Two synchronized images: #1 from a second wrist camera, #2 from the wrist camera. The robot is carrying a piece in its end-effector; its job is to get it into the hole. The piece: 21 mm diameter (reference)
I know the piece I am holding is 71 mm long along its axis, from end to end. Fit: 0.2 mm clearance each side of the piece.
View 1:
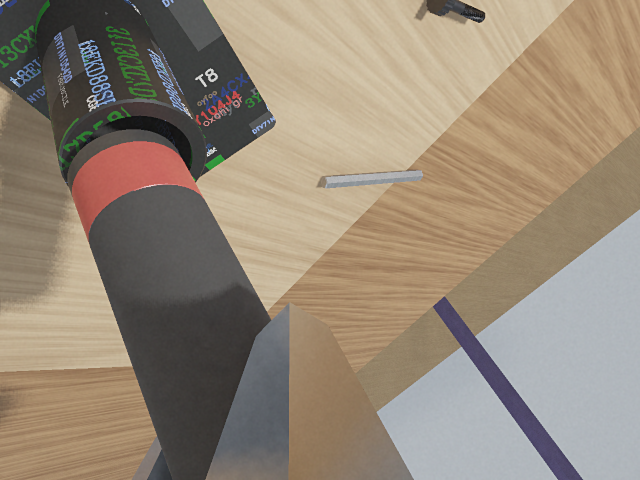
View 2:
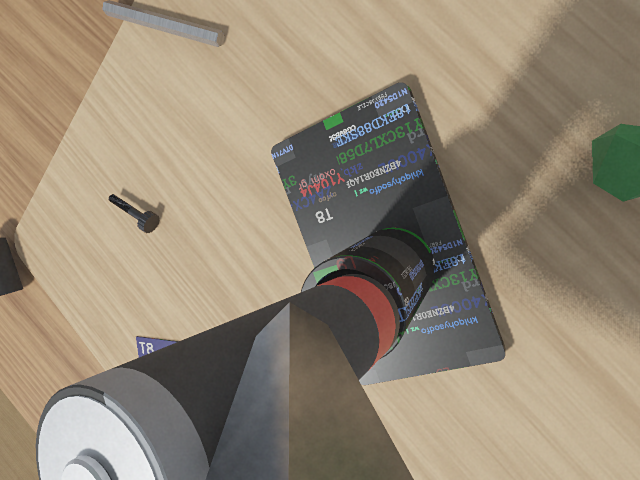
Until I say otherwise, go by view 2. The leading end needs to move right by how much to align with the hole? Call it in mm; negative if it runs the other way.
-2.7
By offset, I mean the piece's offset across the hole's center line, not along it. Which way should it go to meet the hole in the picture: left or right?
Left
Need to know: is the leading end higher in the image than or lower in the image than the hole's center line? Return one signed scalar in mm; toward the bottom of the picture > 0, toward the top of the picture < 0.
0.3
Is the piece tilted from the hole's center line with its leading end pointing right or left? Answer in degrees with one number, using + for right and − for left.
4
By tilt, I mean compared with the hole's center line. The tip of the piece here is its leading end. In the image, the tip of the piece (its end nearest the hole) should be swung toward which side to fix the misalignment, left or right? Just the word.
left
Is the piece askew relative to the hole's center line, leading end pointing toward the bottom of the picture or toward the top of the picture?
down
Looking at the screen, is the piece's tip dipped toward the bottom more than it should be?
Yes
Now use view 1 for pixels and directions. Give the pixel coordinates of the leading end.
(127, 173)
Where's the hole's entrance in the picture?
(139, 163)
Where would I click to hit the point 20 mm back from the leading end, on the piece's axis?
(162, 250)
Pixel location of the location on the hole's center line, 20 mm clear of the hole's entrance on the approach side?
(164, 235)
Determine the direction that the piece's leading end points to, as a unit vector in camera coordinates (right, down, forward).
[-0.49, -0.74, 0.46]
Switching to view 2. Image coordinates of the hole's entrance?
(349, 311)
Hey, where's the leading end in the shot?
(357, 316)
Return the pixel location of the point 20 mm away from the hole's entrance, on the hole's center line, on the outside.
(319, 341)
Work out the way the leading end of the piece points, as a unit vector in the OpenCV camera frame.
[0.48, -0.10, 0.87]
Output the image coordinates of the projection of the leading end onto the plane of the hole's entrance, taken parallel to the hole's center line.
(360, 313)
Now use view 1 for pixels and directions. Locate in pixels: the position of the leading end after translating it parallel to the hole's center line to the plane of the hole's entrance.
(125, 165)
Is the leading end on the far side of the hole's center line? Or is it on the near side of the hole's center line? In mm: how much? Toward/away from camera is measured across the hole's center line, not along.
near side, 0.1 mm
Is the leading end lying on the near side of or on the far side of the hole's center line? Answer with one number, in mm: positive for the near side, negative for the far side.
0.1
